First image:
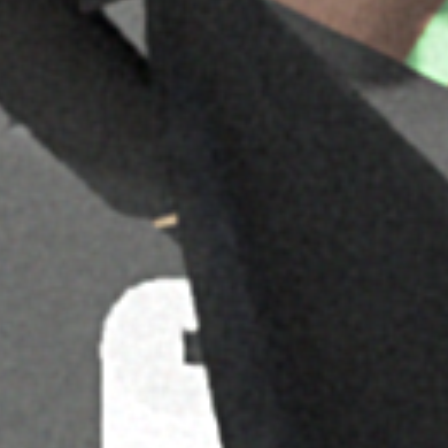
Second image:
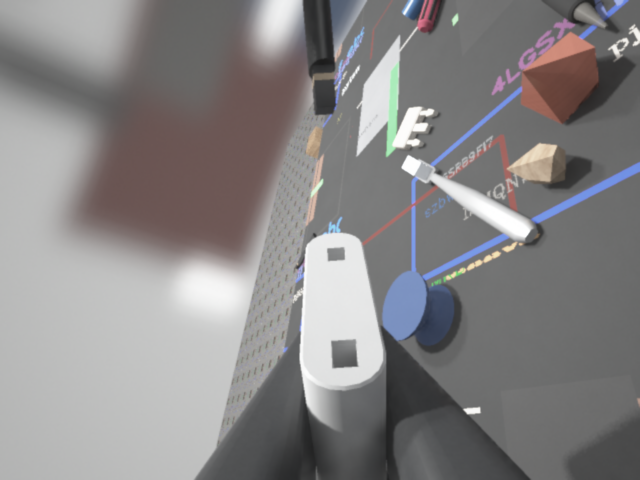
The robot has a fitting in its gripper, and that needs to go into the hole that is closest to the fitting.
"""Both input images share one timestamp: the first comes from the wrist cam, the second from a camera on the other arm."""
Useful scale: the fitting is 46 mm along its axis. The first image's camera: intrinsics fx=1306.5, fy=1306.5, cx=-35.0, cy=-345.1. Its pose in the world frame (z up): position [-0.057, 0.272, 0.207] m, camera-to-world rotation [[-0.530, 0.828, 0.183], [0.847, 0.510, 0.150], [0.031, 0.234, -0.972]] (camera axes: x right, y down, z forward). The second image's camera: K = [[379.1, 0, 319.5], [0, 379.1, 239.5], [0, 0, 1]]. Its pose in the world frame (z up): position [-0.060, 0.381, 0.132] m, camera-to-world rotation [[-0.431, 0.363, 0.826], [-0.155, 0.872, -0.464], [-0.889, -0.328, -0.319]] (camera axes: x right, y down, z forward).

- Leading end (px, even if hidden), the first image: (209, 218)
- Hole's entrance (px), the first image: (211, 344)
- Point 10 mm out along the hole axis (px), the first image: (217, 307)
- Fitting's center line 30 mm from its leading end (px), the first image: (38, 48)
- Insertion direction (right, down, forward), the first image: [0.08, 0.71, 0.70]
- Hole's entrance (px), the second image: (336, 253)
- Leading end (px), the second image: (325, 111)
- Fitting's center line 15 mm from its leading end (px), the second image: (318, 27)
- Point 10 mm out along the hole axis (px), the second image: (333, 212)
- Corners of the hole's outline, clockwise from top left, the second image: (327, 248), (344, 246), (346, 260), (327, 261)
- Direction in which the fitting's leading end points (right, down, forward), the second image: [0.09, 0.99, 0.06]
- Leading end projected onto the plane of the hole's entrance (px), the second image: (335, 249)
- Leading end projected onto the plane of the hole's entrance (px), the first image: (192, 344)

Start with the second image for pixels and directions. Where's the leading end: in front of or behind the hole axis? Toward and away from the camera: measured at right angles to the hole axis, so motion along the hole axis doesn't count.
Behind

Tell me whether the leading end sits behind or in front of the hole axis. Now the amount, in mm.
Behind, 1.8 mm

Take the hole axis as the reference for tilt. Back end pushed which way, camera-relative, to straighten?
Toward the camera.

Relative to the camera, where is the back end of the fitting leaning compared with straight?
Away from the camera

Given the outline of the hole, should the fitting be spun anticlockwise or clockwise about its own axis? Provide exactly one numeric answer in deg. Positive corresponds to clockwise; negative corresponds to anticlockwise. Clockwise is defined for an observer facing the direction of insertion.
6

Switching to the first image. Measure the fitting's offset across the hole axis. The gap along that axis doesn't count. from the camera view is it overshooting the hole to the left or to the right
to the left

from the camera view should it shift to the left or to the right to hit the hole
to the right
